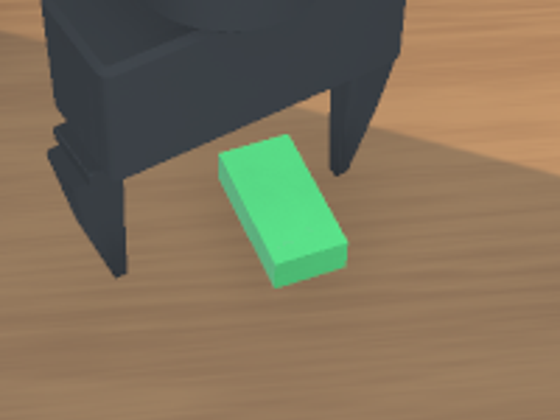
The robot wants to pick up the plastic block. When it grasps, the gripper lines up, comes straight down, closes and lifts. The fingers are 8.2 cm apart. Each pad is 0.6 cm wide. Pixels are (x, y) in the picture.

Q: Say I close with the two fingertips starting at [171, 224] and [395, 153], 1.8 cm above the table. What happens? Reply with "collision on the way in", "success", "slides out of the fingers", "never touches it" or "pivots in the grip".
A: never touches it
